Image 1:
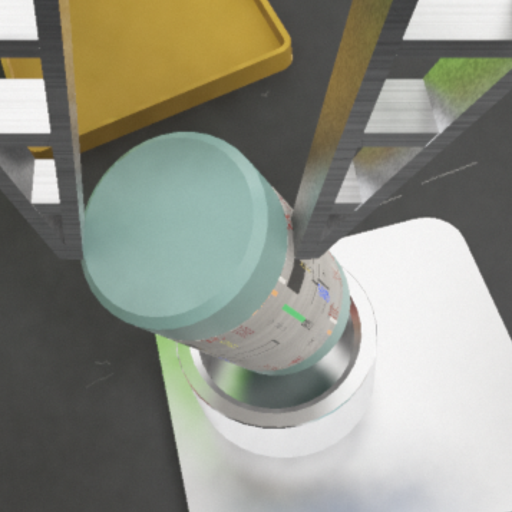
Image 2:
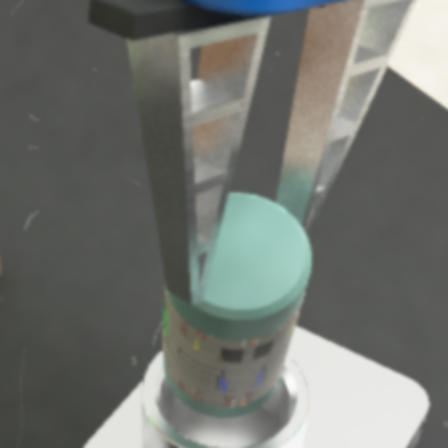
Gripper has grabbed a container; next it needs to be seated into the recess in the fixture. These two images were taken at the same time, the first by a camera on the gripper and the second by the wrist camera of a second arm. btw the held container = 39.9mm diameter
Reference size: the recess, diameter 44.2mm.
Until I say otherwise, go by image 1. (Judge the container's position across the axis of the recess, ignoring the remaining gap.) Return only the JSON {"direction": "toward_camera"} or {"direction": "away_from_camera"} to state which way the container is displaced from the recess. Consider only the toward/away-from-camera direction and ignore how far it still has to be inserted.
{"direction": "away_from_camera"}
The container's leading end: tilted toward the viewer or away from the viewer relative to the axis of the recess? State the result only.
Away
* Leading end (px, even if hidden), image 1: (278, 303)
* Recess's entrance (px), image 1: (272, 330)
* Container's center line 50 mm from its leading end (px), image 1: (212, 258)
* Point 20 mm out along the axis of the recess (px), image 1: (266, 300)
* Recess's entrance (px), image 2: (225, 391)
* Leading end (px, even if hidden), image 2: (222, 363)
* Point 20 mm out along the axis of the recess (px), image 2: (229, 350)
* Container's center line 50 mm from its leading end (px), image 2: (232, 294)
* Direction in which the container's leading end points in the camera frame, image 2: [0.00, 0.51, 0.86]
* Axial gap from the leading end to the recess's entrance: 8 mm
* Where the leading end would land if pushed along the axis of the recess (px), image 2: (220, 380)
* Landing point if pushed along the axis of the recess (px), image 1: (280, 316)
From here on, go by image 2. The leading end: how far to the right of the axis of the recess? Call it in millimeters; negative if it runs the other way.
-2
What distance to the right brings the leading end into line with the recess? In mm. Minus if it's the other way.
2
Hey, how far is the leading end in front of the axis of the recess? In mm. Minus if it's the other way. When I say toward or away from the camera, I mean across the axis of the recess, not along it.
-5
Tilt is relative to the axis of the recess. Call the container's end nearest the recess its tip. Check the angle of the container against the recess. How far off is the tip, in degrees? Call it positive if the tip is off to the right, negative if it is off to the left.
-2°
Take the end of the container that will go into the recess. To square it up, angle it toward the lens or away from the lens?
Toward the lens
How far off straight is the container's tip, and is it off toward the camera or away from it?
18°, away from the camera
